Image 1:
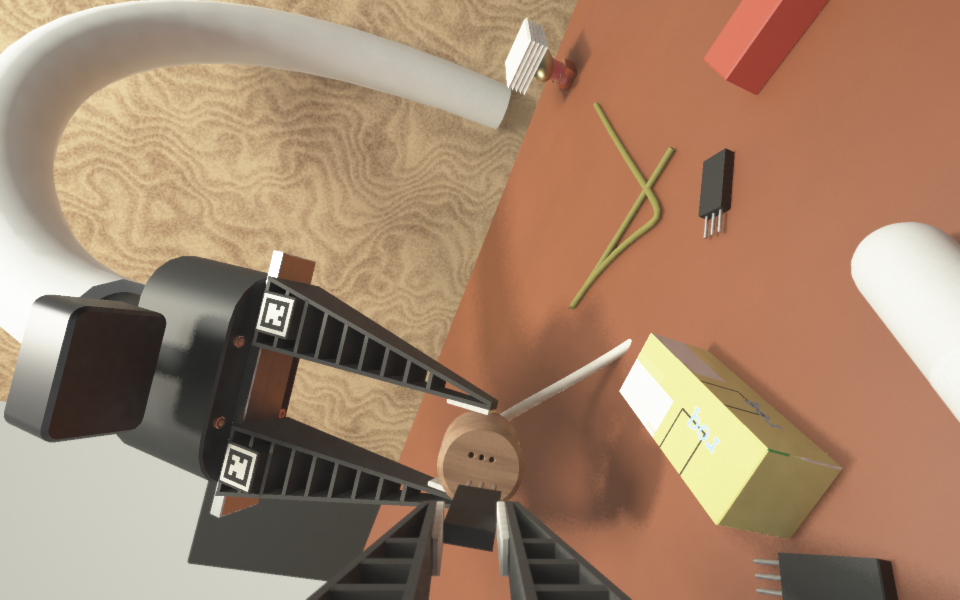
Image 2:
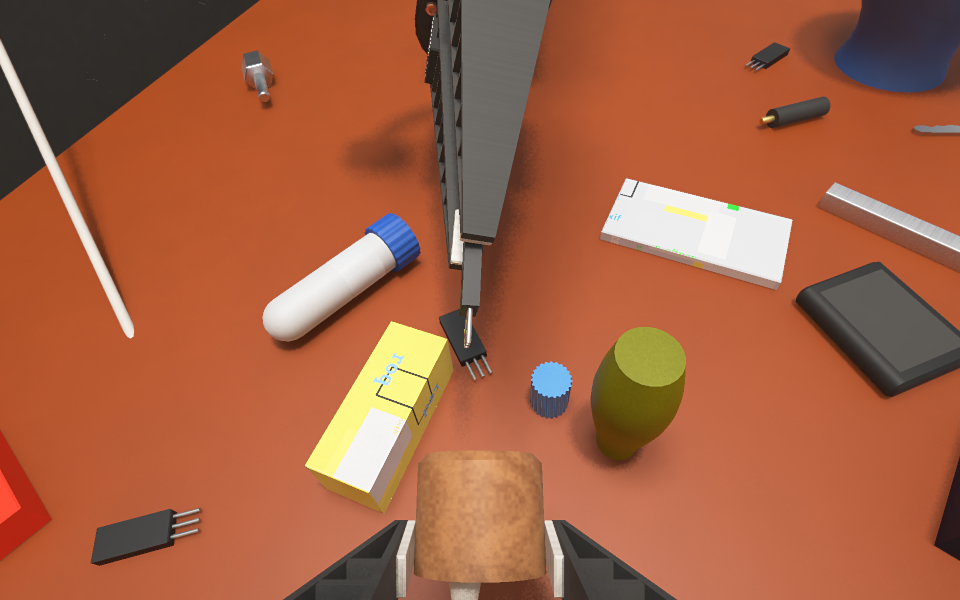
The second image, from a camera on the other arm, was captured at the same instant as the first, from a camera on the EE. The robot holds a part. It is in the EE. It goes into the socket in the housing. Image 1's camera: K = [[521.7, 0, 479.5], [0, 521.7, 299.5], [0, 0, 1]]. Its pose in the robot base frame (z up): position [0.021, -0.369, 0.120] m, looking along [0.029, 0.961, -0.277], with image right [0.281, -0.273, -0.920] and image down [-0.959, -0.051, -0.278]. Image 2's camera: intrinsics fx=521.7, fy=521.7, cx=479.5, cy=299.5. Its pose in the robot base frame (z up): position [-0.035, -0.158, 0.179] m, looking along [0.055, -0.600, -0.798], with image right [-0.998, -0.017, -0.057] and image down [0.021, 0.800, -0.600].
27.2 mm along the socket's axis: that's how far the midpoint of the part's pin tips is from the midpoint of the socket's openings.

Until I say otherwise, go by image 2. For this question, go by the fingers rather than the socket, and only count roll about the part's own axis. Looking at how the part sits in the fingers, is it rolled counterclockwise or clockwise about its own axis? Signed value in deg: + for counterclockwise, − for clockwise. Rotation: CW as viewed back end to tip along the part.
-7
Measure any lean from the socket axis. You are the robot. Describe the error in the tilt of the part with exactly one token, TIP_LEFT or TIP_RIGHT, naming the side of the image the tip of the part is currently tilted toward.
TIP_LEFT
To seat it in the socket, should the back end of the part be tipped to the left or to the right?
left
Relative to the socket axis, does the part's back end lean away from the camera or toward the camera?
Toward
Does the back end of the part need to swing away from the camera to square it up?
Yes
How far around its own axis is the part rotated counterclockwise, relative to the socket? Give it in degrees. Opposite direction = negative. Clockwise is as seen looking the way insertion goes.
+6
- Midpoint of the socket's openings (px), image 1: [481, 457]
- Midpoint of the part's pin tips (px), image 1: [482, 484]
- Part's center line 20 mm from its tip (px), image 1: [474, 512]
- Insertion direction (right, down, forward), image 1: [0.00, 0.03, 1.00]
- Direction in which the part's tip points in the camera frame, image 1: [0.10, 0.01, 1.00]
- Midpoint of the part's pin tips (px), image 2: [467, 345]
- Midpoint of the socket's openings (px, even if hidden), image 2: [466, 454]
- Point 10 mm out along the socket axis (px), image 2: [466, 412]
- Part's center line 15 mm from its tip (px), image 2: [470, 290]
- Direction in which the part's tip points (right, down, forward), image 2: [-0.04, 0.96, -0.26]
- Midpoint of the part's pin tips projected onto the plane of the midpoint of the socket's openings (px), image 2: [466, 454]
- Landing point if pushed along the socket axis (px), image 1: [481, 457]
